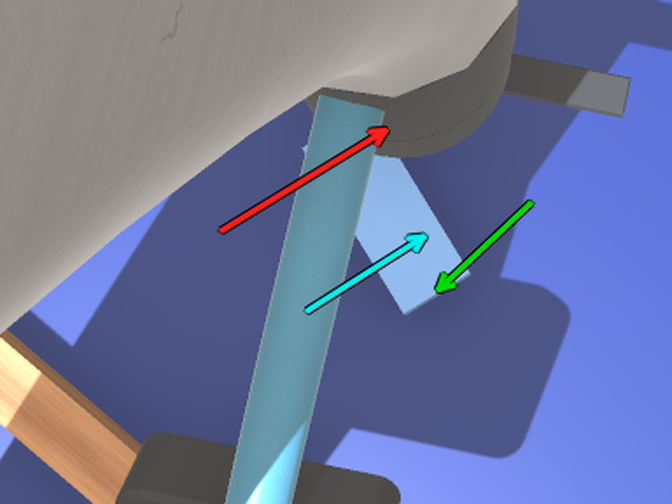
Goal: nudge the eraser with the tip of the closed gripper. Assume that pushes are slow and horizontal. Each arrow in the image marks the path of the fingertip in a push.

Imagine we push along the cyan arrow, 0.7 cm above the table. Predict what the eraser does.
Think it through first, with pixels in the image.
The push goes from [307, 310] to [423, 236].
In the image, it goes mostly right.
The center of mass is at [387, 212].
The push's line passes below the center of mass.
Pushing right, below the center of mass, turns it counterclockwise.
Answer: It slides, and turns counterclockwise by about 45° (seen from above).
